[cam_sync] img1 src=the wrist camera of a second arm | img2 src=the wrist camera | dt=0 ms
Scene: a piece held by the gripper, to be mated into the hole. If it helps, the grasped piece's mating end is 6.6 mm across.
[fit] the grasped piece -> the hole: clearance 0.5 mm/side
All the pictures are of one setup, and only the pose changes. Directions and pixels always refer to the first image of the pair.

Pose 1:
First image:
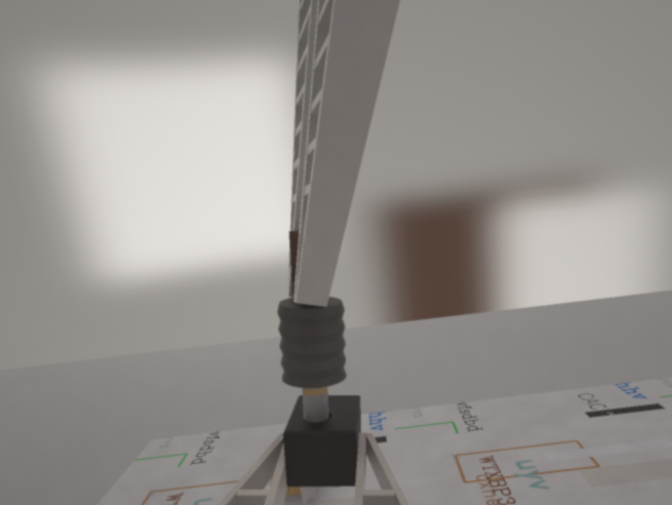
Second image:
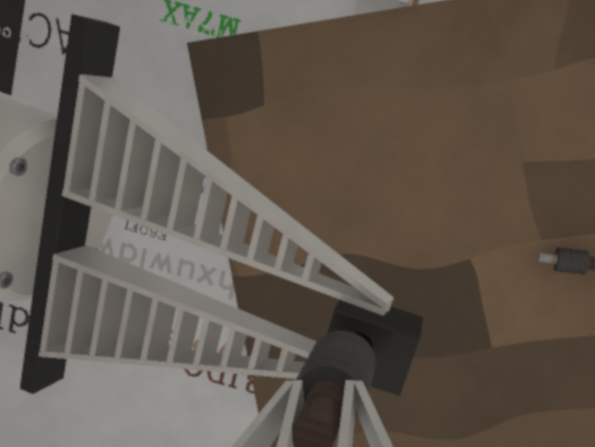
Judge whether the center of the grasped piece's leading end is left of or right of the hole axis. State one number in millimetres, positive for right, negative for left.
0
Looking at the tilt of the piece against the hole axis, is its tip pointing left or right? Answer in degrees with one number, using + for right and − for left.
0
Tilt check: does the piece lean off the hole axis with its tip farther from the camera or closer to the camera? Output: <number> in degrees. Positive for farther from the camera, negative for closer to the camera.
0
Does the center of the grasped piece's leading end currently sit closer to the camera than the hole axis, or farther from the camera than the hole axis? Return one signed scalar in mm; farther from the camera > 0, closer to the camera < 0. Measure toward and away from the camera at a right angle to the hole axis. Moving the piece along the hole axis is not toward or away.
-2
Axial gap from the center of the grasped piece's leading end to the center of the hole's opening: 1 mm

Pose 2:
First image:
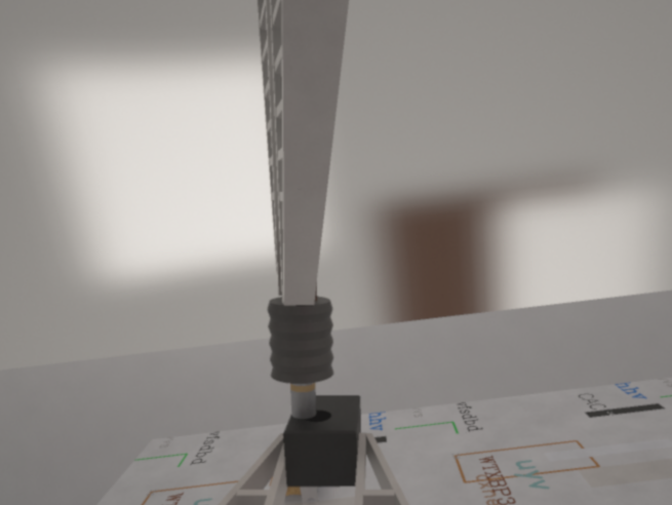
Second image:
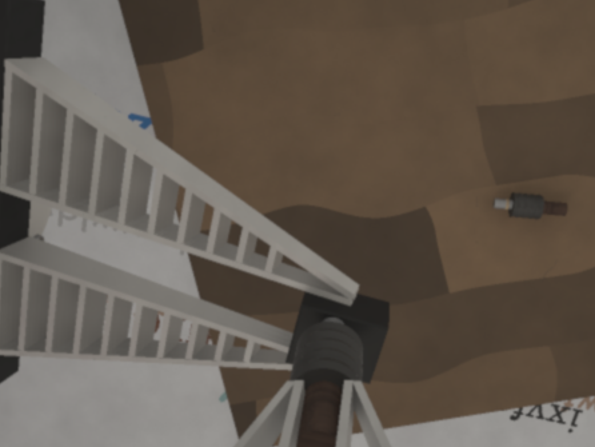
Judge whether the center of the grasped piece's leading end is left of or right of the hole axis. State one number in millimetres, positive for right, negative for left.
-4
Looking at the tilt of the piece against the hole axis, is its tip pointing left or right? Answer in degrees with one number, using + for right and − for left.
-1
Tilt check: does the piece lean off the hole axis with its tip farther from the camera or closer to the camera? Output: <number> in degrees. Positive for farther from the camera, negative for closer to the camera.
-2
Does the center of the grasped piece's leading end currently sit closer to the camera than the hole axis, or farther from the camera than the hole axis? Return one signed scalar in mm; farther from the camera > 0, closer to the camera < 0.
1
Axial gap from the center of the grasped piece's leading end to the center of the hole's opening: 0 mm

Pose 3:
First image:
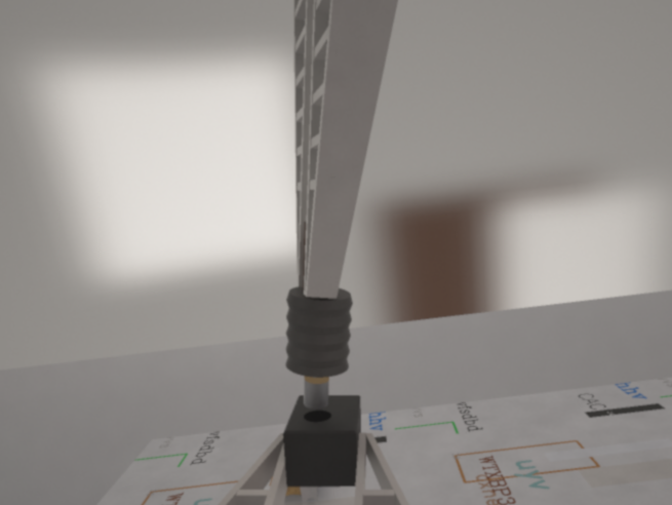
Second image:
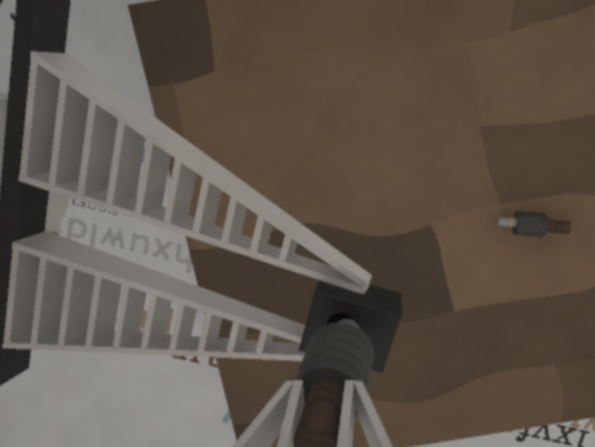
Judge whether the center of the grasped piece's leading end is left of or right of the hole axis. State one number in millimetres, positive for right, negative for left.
0
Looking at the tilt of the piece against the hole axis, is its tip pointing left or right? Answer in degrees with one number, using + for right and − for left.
-4
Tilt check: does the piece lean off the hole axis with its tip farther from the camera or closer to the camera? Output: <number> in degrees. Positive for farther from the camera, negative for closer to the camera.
3
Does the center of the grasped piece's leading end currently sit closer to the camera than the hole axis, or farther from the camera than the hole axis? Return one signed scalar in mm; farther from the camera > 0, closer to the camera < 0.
2
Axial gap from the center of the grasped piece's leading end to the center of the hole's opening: 3 mm

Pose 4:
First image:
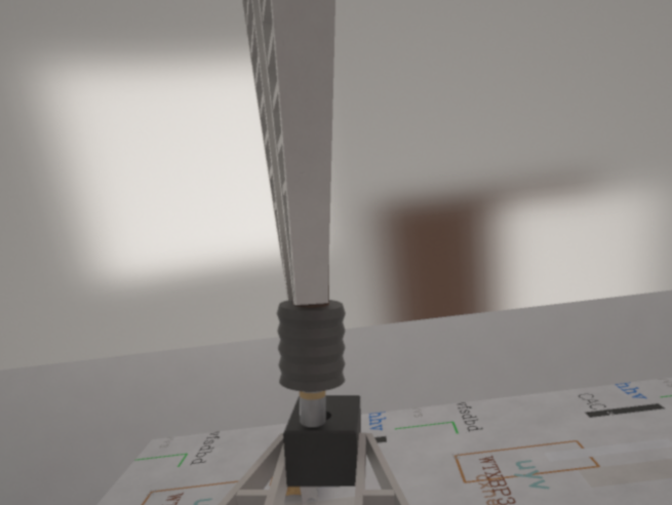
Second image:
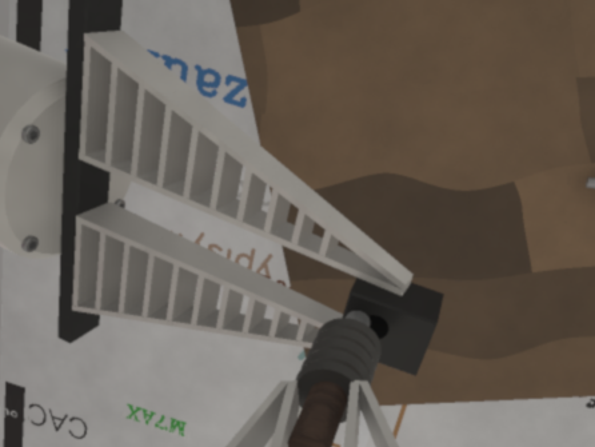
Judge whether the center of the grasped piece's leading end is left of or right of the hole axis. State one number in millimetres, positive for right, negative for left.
-1
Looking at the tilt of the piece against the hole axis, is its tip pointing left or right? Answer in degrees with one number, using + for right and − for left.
-2
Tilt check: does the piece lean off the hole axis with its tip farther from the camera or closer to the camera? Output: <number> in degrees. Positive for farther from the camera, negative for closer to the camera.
-1
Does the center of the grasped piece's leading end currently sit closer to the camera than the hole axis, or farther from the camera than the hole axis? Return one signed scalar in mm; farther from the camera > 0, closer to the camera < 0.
-5
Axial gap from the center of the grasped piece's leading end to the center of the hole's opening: 1 mm

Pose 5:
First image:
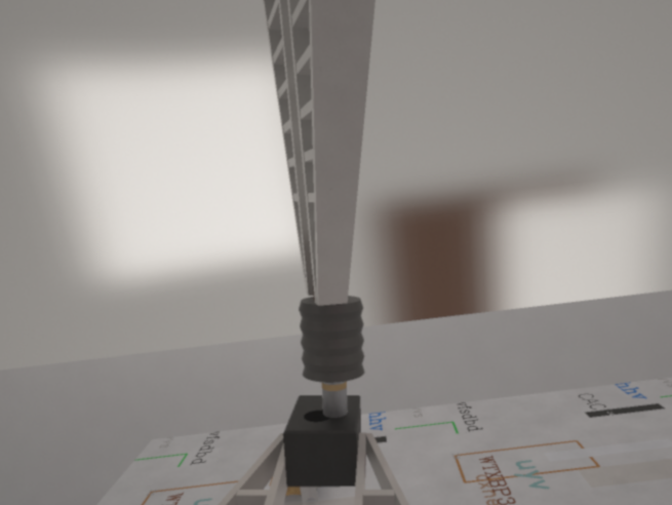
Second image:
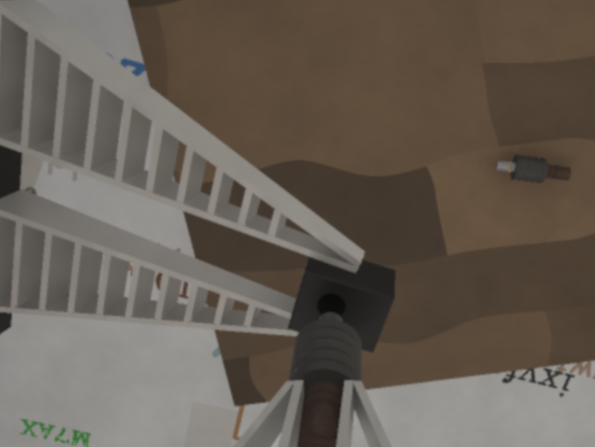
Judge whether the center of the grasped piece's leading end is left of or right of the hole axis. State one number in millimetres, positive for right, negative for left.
5
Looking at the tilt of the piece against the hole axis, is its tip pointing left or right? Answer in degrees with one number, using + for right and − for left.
0
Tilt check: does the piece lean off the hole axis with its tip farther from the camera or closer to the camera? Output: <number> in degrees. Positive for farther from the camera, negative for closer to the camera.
-2
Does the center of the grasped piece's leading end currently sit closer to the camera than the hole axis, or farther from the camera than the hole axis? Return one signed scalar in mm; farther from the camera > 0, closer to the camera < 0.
1
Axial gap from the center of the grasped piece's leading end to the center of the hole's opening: 0 mm

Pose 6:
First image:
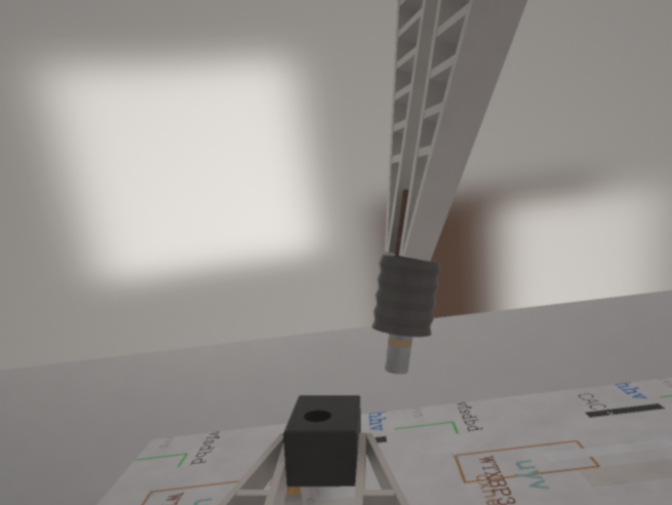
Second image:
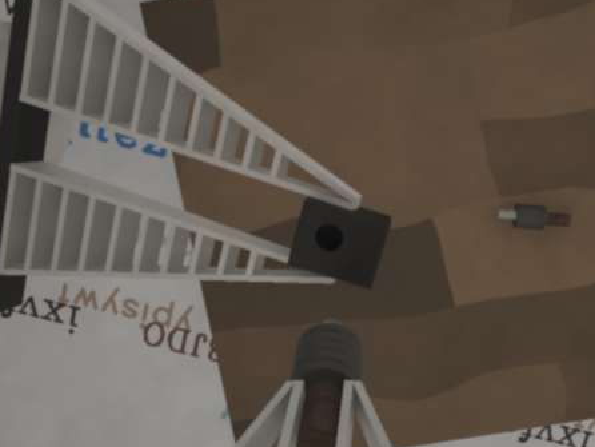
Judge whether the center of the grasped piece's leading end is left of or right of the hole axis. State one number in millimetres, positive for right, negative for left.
22
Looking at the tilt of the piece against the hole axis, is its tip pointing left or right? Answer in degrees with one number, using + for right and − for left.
-7
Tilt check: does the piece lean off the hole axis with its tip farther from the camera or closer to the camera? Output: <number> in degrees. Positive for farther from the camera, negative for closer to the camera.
-5
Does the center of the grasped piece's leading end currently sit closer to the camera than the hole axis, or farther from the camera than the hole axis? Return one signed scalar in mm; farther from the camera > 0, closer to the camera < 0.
7
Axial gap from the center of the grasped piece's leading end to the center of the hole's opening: 10 mm
